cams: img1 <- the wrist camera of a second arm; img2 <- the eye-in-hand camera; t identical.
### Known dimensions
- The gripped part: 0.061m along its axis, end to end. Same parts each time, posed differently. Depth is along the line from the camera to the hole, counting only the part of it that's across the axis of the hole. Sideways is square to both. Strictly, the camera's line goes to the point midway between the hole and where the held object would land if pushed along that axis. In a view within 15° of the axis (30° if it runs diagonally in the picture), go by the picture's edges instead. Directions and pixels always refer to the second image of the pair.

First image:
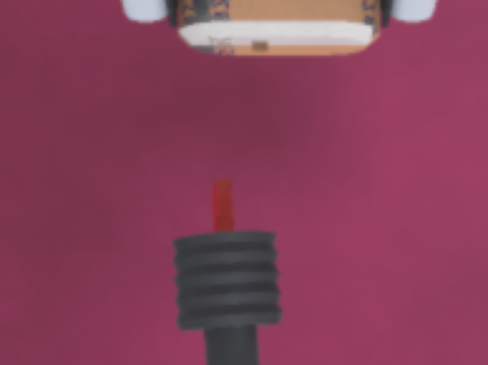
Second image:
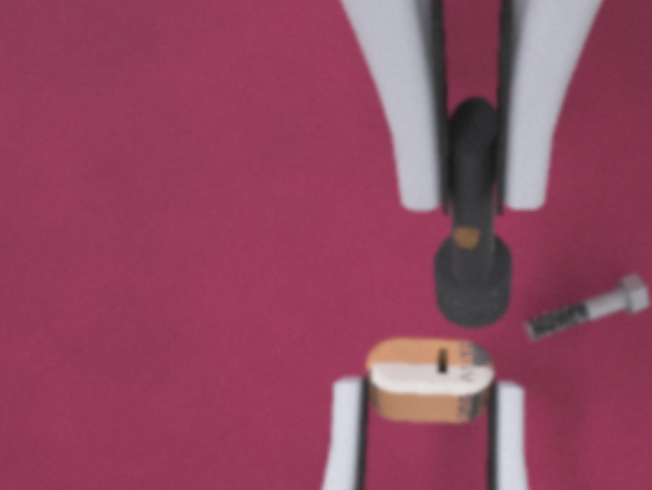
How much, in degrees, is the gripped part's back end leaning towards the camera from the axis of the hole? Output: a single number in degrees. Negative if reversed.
8
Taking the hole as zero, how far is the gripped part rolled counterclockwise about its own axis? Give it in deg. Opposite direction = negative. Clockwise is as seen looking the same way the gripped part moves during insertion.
-10
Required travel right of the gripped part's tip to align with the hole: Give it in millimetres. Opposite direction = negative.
-6.5
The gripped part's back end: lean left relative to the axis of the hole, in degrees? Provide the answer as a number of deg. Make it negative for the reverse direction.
4
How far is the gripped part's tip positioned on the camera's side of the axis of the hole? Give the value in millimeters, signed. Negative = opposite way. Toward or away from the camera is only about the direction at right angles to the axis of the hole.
2.2
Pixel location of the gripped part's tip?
[473, 315]
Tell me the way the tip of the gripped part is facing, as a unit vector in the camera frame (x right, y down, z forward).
[0.00, 0.45, 0.89]
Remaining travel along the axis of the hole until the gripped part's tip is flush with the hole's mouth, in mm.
22.9 mm

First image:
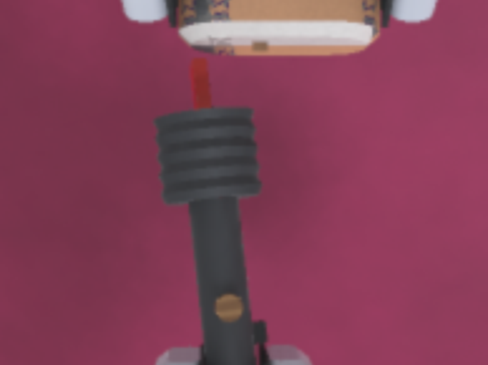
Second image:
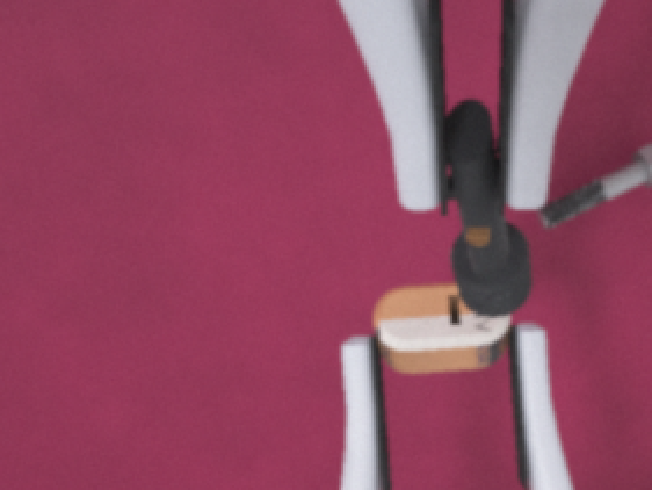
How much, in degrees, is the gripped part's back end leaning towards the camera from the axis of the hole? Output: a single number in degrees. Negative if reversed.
0
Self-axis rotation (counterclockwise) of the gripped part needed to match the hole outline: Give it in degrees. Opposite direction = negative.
9
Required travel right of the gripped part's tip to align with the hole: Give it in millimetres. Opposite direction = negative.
-10.3
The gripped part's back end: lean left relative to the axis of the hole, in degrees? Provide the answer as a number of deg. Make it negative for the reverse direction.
7
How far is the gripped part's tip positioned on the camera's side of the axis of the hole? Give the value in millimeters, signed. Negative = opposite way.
-1.2
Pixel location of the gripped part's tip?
[498, 300]
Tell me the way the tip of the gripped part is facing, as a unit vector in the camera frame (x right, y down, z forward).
[0.11, 0.38, 0.92]
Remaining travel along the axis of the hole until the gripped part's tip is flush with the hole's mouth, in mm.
2.6 mm

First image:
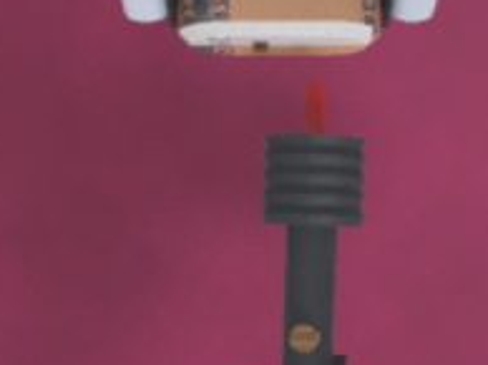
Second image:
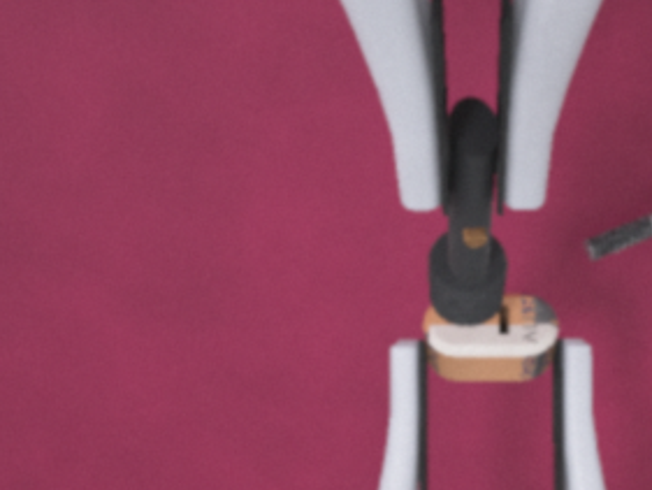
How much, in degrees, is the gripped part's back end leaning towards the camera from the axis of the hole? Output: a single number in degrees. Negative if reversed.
0
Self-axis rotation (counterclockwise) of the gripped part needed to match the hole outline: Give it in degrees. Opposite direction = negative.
-8
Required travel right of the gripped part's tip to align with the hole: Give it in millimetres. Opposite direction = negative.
9.2
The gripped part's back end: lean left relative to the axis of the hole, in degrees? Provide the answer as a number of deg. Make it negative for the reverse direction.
-2
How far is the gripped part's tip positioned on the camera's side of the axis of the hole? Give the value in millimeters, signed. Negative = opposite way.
2.1
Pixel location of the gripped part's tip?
[465, 312]
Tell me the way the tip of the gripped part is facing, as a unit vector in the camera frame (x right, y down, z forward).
[-0.03, 0.44, 0.90]
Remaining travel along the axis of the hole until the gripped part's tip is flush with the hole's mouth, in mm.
6.7 mm

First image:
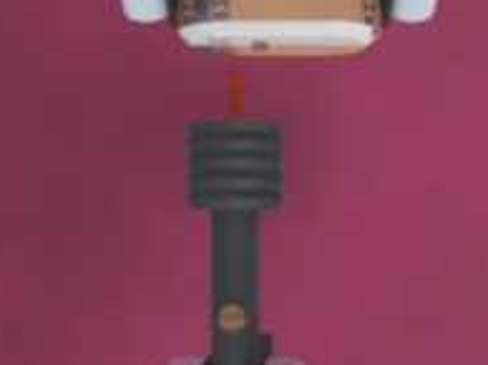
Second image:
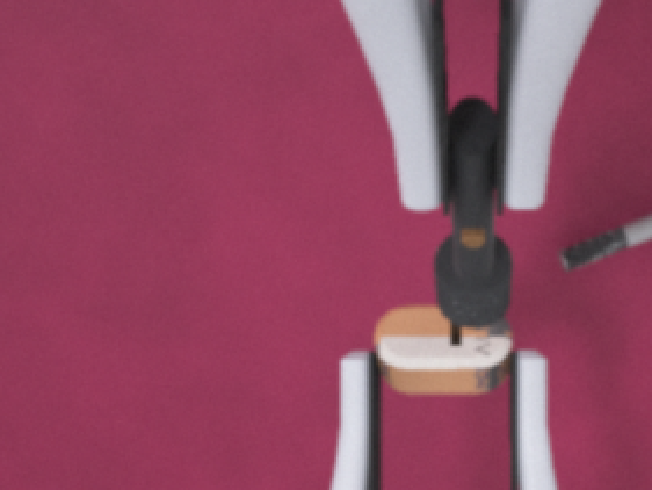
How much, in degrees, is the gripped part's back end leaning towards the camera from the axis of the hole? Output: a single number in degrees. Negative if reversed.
0
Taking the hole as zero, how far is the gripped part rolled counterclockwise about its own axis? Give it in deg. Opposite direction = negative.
0
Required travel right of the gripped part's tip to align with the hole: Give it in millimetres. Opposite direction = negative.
-4.3
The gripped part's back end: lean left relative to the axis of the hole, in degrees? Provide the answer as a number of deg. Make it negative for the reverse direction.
0
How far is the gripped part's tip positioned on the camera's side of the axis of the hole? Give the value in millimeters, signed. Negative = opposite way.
-2.0
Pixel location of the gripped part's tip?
[473, 315]
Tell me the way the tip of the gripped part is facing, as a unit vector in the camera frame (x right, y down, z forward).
[0.00, 0.45, 0.89]
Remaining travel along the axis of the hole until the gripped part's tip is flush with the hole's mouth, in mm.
4.1 mm

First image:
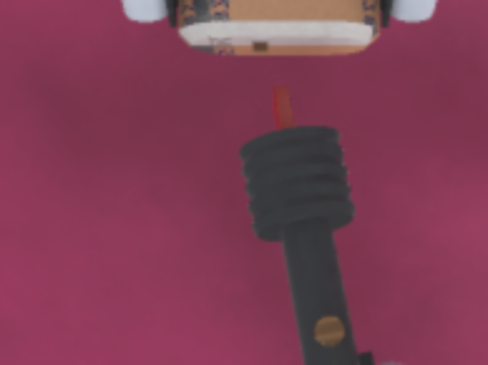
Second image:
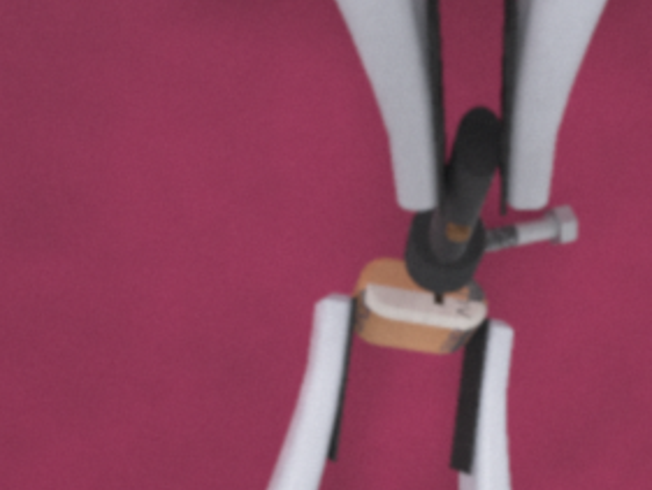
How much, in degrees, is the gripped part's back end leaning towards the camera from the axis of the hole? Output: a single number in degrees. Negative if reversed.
16
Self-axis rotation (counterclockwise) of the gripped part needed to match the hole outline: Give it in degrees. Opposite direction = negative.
2
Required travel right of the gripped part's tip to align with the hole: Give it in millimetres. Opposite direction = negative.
2.9
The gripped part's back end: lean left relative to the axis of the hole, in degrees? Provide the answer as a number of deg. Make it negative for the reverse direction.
4
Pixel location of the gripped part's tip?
[436, 271]
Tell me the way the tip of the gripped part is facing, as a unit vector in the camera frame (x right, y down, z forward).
[-0.16, 0.23, 0.96]
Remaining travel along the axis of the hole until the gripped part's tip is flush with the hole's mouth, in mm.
8.0 mm

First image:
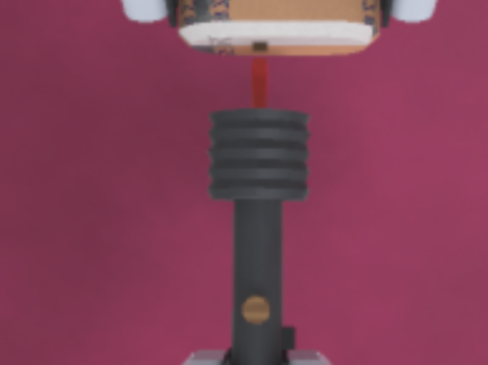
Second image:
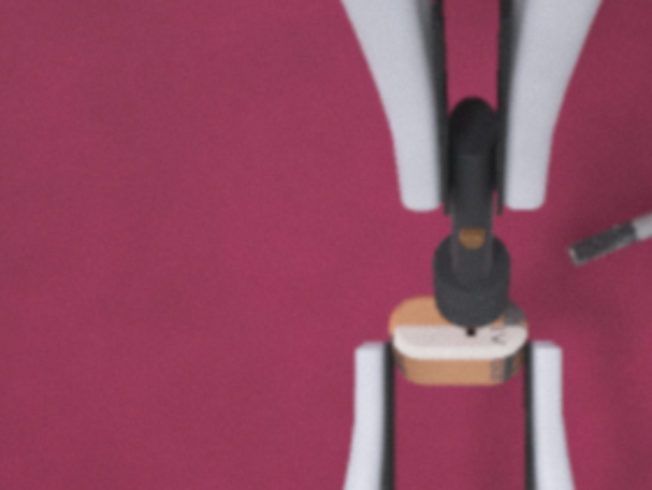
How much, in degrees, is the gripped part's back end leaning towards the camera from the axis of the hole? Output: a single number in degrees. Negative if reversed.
0
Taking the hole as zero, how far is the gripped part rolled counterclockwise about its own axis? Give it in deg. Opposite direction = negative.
0
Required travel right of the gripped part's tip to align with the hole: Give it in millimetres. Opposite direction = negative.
0.0
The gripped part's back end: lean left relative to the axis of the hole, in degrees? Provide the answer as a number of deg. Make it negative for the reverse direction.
-1
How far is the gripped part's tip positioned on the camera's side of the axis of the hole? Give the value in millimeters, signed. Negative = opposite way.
0.0
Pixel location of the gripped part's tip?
[471, 315]
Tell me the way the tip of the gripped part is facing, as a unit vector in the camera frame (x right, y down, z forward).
[-0.01, 0.45, 0.89]
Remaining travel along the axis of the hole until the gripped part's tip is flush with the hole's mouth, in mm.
2.5 mm
